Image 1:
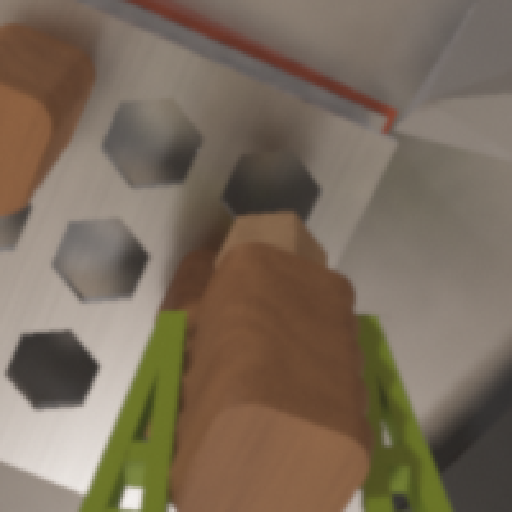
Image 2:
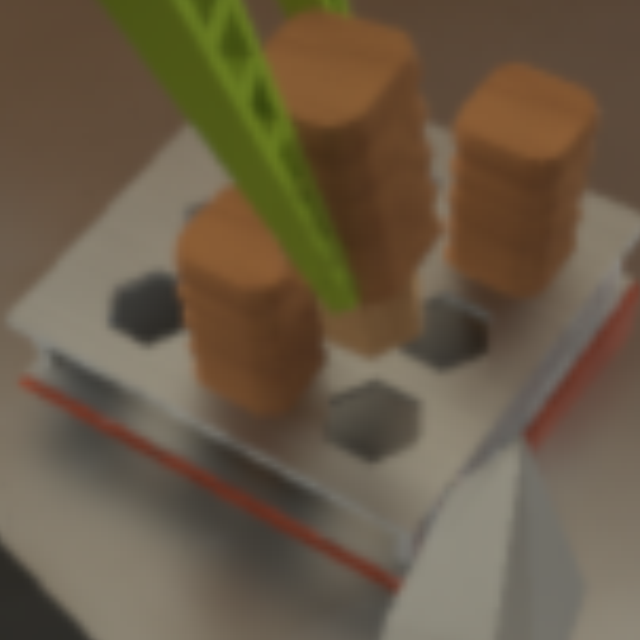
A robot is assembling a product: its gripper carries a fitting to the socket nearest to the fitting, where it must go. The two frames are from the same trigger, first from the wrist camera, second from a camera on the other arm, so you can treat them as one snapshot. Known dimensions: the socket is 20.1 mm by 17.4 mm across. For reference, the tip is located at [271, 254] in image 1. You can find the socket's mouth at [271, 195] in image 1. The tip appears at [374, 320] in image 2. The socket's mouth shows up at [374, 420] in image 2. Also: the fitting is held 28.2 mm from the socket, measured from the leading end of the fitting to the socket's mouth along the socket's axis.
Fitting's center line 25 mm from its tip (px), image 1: [270, 347]
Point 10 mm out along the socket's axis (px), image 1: [270, 214]
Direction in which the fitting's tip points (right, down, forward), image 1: [0.02, -0.39, 0.92]
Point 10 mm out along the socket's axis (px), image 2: [374, 387]
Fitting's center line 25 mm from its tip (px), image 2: [352, 209]
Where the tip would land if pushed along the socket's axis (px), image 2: [374, 421]
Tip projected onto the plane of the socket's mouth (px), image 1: [271, 194]
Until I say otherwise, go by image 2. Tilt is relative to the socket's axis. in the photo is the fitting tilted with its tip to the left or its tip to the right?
right
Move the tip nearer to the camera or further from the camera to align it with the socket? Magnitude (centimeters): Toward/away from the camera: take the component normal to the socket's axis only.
Further, 0.02 cm
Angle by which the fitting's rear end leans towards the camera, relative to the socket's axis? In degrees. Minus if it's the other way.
-1
